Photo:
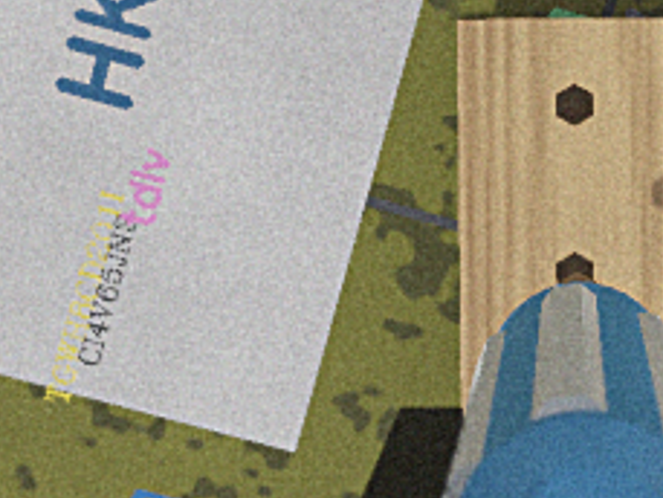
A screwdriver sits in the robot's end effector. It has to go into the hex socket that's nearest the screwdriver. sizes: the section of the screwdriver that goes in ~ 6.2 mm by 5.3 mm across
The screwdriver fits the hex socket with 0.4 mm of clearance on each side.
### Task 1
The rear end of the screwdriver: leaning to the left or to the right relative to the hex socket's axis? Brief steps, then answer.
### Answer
Tip at (577, 291)
50 mm back along its center line: (580, 376)
If it were straight, that would be at (597, 376)
The difference has a component of 17.1 px to the left
At about 8.7 px/mm, that's 17.1 / 8.7 = 2.0 mm
Its rear end leans asin(2.0 / 50) = 2° that way, so its tip points to the right
Answer: Left

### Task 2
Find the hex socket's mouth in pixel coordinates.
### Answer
(575, 273)

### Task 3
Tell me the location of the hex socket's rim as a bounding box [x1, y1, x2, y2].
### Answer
[556, 253, 593, 293]

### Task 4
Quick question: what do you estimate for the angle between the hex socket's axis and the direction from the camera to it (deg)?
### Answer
11°

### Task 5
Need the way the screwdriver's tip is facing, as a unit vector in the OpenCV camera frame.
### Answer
[-0.01, -0.08, 1.00]

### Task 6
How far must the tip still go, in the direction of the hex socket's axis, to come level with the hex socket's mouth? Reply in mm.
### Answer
Unclear when looking along the axis: roughly 0 to 22 mm. A side view would settle it.

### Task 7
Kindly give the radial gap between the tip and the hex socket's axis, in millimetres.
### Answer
0.9 mm
